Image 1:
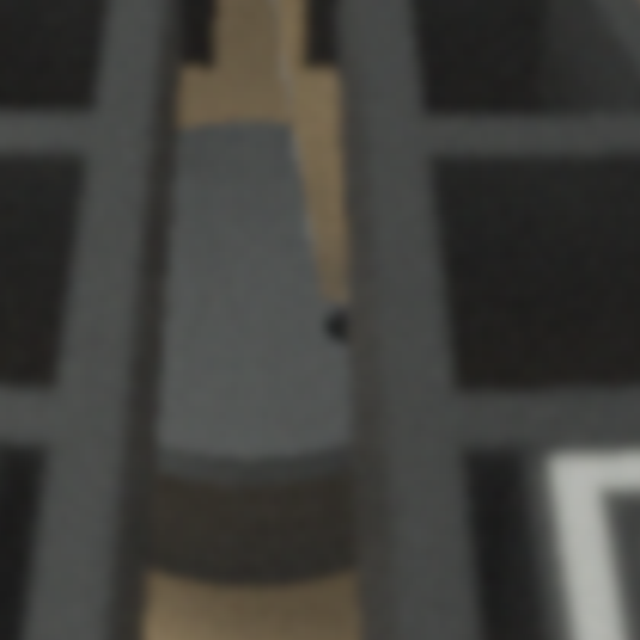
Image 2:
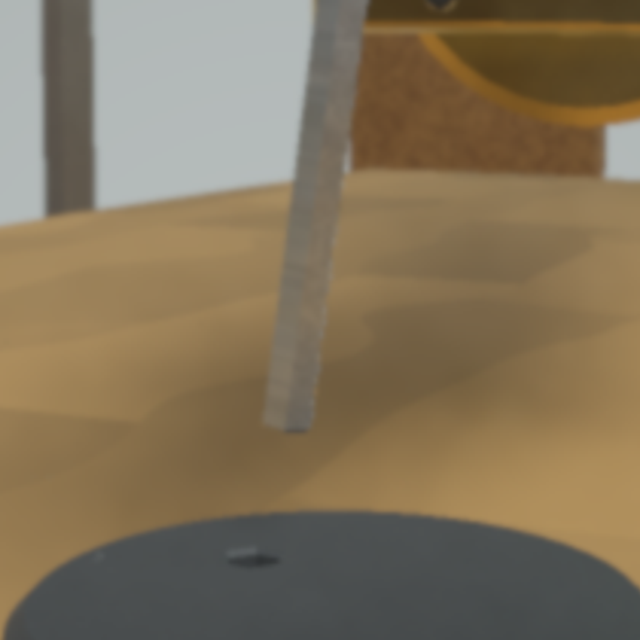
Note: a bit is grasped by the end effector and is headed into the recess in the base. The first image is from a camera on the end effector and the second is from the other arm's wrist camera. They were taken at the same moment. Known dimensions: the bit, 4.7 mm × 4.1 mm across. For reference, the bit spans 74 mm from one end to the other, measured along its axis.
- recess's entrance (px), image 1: (349, 325)
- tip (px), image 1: (339, 287)
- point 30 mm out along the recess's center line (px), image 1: (362, 101)
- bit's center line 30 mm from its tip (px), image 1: (305, 44)
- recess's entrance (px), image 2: (252, 557)
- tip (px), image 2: (286, 426)
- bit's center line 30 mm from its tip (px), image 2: (330, 85)
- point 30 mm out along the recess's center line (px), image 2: (249, 211)
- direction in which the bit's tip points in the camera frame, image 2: [-0.13, 0.95, 0.28]
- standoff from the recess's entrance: 0.011 m
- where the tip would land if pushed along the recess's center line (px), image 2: (287, 542)
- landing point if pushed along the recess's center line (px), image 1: (335, 361)

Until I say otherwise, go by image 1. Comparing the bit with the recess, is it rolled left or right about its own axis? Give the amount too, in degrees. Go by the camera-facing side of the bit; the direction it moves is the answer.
left, 1°

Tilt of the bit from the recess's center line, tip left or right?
right

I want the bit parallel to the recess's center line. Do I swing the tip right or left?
left

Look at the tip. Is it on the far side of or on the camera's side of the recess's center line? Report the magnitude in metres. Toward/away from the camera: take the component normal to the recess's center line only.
camera's side, 0.005 m

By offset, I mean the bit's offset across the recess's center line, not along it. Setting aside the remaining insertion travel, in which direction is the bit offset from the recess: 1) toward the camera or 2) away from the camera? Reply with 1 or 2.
1

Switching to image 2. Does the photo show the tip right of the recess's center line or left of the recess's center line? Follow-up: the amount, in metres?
right, 0.003 m
